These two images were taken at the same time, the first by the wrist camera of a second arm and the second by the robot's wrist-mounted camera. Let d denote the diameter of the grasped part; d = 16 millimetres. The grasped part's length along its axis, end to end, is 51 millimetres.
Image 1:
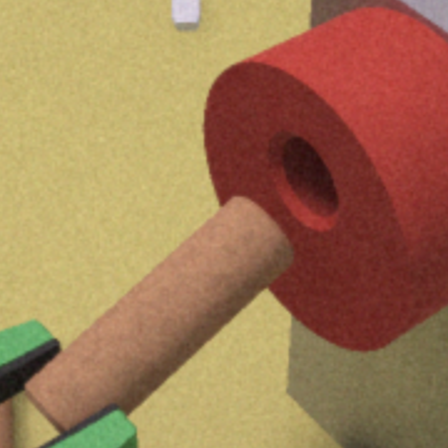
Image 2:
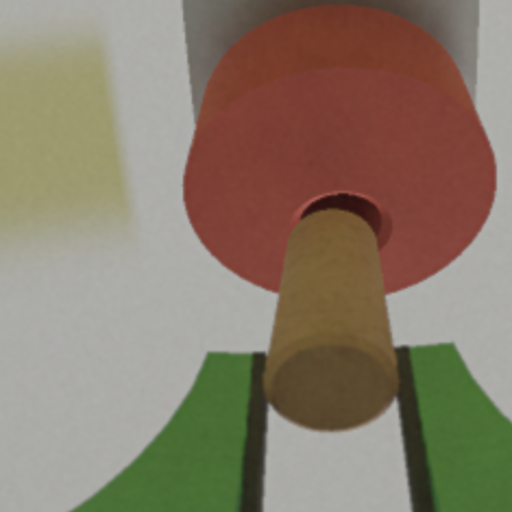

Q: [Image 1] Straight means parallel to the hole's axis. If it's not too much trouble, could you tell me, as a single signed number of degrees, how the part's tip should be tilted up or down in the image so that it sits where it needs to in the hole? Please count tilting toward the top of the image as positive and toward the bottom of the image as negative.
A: -13°
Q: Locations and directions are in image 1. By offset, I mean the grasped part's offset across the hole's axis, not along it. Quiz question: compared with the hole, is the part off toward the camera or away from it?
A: Away from it
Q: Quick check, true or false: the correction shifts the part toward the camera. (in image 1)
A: True
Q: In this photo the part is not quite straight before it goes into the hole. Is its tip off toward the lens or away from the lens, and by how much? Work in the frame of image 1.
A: Toward the lens, 15°
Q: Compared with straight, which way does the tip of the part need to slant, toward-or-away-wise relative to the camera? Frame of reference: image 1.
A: Away from the camera
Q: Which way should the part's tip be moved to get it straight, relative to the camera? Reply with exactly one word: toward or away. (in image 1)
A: away
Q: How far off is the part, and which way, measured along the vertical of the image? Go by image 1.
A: 4 mm toward the bottom
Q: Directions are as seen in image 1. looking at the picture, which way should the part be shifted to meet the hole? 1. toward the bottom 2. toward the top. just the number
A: 2
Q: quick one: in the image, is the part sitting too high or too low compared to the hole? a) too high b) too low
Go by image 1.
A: b
